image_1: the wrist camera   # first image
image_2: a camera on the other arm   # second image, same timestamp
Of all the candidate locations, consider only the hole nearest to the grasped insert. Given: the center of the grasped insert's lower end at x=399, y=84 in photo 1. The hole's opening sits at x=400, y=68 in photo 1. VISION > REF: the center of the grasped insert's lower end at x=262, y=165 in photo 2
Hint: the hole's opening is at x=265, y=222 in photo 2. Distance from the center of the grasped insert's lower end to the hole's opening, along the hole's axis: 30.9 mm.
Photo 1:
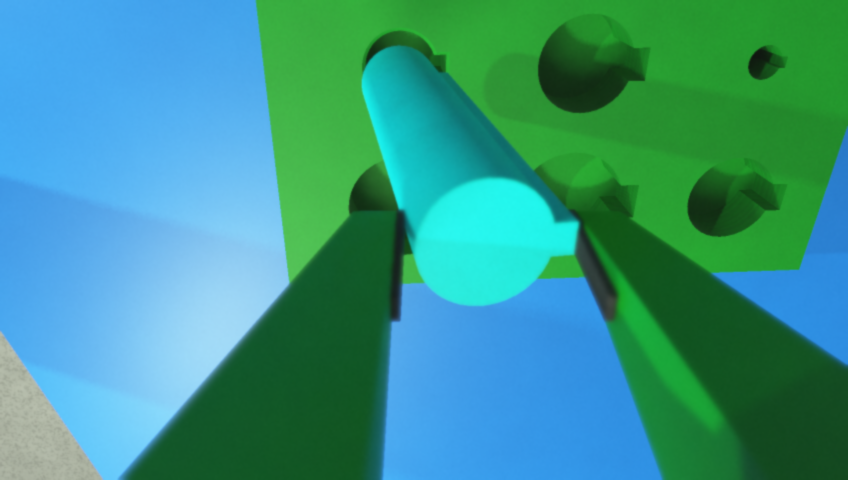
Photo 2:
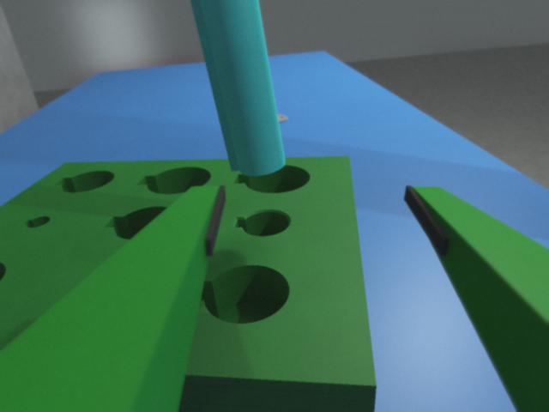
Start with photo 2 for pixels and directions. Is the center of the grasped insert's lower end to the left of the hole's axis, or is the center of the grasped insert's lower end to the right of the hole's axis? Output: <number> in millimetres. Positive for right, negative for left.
1
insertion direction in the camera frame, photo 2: [0.07, 0.87, 0.48]
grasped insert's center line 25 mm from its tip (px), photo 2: x=251, y=110
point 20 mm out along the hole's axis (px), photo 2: x=261, y=185
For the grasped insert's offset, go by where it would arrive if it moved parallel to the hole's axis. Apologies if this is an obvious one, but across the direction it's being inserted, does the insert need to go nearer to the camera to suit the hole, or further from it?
further
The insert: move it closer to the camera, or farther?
Farther
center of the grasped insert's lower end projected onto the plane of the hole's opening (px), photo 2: x=268, y=224
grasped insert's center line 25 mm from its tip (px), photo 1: x=412, y=108
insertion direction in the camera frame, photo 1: [-0.07, -0.47, 0.88]
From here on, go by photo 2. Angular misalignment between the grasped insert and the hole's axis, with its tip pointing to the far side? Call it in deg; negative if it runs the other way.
-1.0
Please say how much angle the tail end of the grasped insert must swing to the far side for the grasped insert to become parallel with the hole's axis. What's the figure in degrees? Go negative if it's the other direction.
-1.0
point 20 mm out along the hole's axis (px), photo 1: x=403, y=83
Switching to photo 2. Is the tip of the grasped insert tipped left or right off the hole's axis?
right
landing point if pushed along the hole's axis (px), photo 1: x=395, y=60
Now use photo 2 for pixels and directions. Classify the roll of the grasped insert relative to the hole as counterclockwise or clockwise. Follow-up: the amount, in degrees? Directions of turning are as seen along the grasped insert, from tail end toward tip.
0.0°
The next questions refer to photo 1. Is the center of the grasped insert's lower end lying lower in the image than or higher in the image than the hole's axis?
higher
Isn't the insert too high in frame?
Yes
